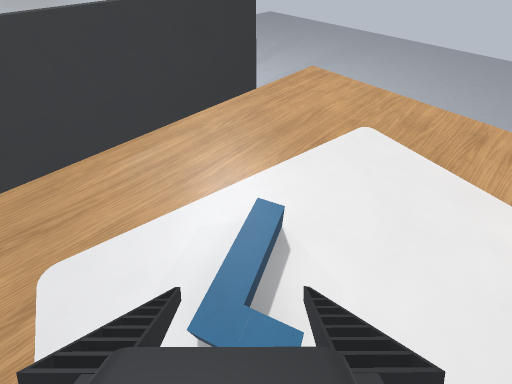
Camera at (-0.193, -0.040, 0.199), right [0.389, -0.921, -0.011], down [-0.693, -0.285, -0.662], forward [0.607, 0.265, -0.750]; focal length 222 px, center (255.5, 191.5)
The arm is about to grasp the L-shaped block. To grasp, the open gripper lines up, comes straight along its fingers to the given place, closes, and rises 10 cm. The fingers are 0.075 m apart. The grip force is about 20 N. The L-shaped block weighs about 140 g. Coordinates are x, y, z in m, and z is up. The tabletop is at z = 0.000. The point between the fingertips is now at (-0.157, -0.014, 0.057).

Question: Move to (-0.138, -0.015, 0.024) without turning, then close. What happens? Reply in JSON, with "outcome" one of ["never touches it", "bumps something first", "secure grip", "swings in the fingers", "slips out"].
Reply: {"outcome": "bumps something first"}

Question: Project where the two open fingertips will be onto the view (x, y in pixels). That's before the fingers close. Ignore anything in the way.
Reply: (207, 283) and (304, 283)

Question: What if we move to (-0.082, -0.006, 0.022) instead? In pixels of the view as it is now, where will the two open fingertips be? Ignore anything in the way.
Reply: (230, 225) and (310, 224)

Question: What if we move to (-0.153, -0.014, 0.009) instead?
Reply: (199, 308) and (295, 307)
